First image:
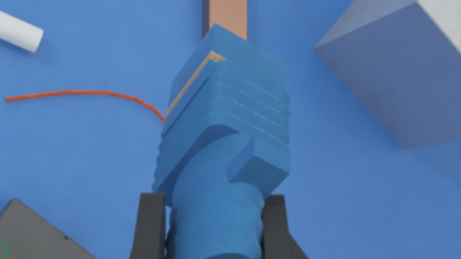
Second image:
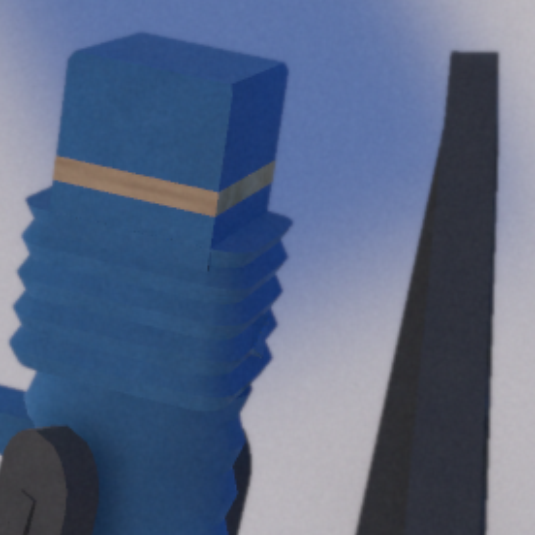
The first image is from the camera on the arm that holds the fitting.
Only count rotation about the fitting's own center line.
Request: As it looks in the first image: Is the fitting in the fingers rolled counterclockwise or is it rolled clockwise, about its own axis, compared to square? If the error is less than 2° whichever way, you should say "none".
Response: Clockwise
